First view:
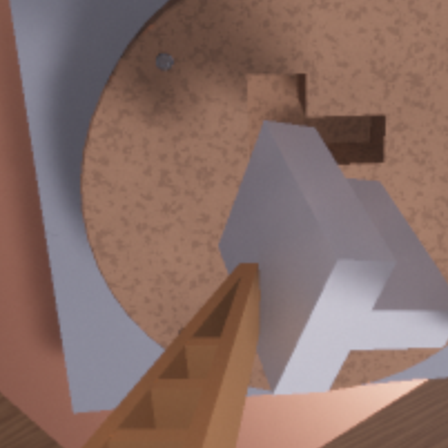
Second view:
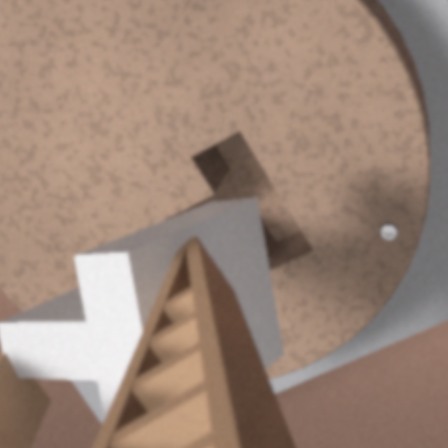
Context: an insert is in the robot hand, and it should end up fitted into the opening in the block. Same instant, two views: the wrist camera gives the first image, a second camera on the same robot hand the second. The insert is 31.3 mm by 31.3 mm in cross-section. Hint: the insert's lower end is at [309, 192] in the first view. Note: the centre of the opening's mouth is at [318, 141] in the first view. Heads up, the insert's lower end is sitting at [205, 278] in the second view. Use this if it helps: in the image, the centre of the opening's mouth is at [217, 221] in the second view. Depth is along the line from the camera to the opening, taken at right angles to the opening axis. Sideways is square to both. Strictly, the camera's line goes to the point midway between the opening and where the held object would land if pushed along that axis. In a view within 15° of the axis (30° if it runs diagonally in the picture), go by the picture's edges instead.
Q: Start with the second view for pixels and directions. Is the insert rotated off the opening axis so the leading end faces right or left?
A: right
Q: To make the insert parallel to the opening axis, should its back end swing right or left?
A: right
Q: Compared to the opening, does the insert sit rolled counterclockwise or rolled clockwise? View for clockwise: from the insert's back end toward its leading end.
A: clockwise
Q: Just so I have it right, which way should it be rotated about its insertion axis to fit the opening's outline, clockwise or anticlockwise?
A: Anticlockwise
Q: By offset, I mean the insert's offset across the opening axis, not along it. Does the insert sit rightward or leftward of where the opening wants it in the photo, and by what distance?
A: Rightward, 3.7 mm
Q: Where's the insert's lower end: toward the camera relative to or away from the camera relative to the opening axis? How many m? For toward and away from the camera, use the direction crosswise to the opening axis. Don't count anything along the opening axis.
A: toward, 0.0056 m
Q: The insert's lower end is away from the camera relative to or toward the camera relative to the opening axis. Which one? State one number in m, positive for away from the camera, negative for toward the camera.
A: -0.0056
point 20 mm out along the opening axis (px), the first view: [330, 168]
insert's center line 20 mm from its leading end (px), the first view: [343, 256]
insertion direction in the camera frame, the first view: [-0.19, -0.39, 0.90]
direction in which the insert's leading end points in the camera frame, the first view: [-0.37, -0.62, 0.69]
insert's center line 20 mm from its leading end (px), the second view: [144, 311]
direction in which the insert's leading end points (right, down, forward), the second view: [0.47, -0.12, 0.88]
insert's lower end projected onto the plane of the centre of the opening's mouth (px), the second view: [240, 210]
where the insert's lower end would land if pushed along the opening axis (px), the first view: [291, 141]
